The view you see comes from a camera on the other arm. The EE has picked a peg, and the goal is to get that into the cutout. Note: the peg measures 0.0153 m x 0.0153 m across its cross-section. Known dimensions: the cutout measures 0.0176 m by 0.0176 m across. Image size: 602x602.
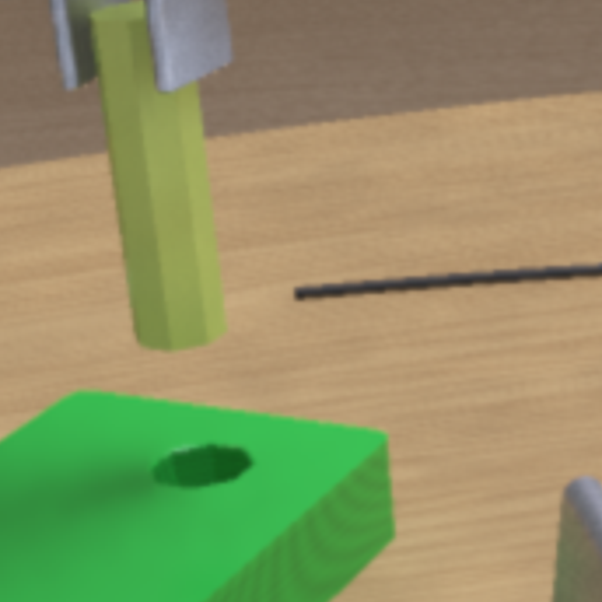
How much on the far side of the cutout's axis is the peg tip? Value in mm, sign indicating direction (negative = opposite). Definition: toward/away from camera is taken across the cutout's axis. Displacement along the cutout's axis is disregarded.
0
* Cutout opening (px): (202, 464)
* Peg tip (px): (180, 333)
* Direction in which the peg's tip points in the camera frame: [0.12, 0.86, 0.50]
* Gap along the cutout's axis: 26 mm
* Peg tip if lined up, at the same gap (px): (184, 333)
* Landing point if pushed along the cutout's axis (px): (198, 465)
